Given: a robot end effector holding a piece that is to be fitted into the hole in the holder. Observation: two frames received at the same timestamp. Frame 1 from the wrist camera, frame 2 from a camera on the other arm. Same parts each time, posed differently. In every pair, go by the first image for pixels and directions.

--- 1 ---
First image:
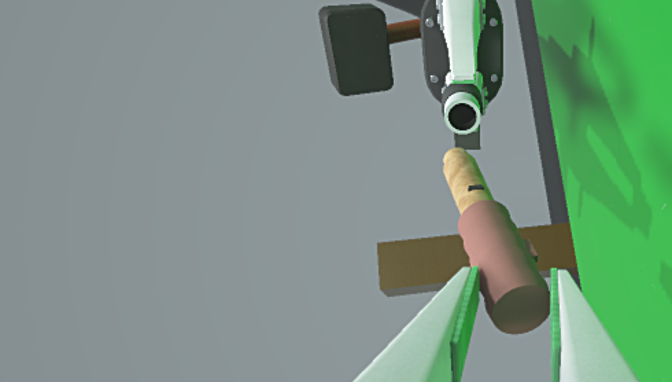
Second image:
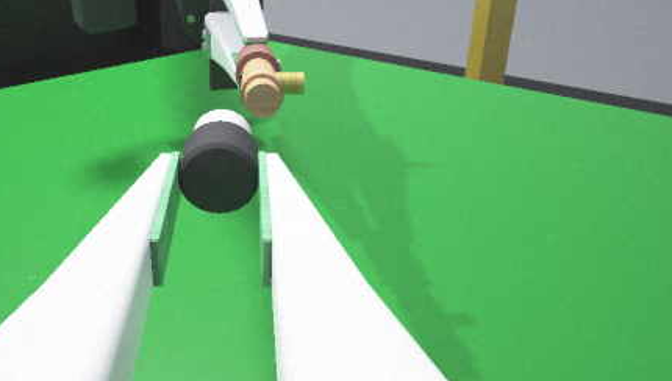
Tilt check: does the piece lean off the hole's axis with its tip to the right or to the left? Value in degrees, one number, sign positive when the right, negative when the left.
-10
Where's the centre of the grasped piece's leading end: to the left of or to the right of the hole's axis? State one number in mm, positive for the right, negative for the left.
-2.6
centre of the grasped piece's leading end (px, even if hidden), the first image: [456, 159]
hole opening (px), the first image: [462, 117]
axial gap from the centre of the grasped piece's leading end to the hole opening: 18.2 mm

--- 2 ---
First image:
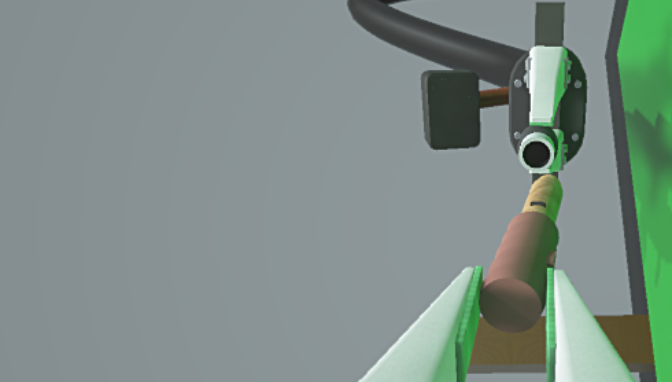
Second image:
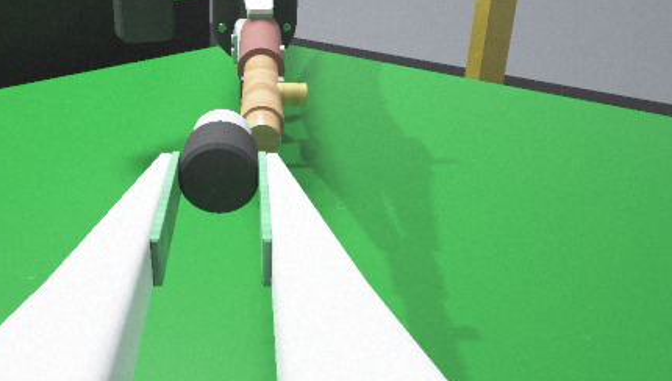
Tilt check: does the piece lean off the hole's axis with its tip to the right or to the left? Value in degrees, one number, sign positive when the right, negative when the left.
4
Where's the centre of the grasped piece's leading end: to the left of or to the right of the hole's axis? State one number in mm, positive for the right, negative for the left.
7.3
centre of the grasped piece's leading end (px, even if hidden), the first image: [548, 186]
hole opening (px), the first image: [536, 154]
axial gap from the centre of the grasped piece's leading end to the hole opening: 10.4 mm
